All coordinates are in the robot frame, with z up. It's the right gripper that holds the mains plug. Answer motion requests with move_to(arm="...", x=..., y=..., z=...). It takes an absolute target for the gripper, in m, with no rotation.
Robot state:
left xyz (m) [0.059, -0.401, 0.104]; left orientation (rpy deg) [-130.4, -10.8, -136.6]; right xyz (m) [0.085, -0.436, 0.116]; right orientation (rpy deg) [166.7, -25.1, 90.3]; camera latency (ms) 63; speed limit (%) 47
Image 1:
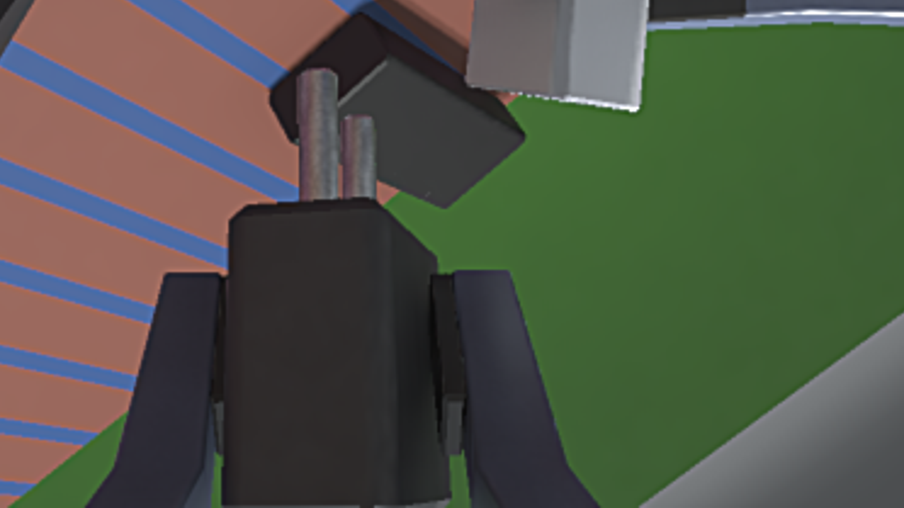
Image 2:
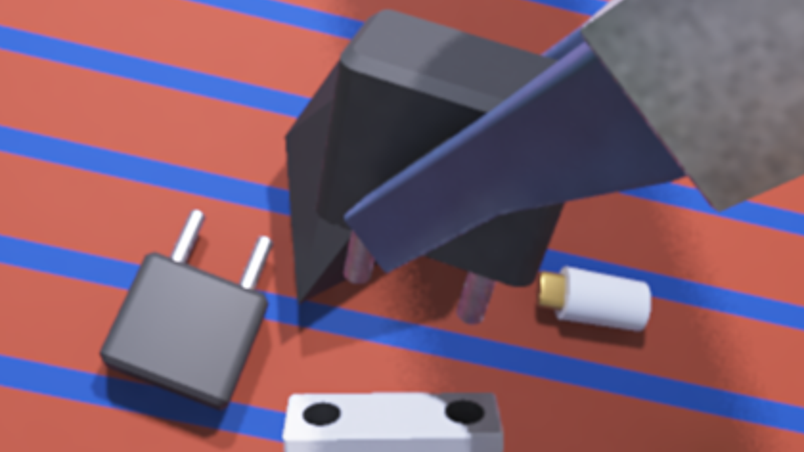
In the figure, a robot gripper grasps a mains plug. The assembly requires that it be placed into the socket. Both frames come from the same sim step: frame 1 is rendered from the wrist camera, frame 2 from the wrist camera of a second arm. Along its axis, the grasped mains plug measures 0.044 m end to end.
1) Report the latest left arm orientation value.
[-130.4, -10.8, -136.6]
